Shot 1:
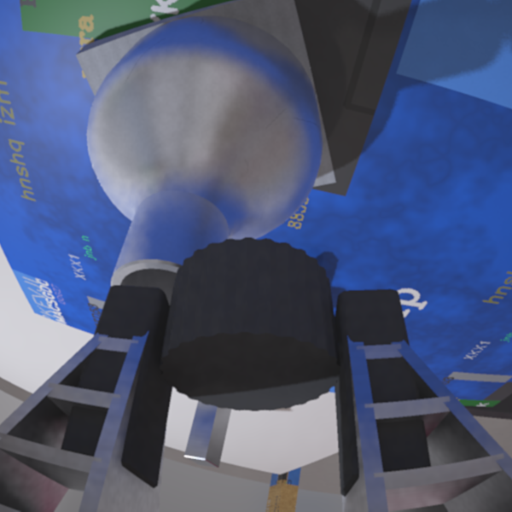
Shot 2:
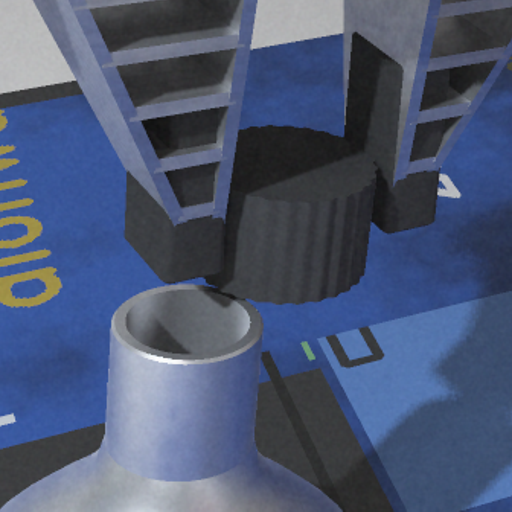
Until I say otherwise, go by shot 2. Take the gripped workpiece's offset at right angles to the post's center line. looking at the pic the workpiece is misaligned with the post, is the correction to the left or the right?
to the left
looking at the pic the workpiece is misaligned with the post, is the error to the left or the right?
to the right
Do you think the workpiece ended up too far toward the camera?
No
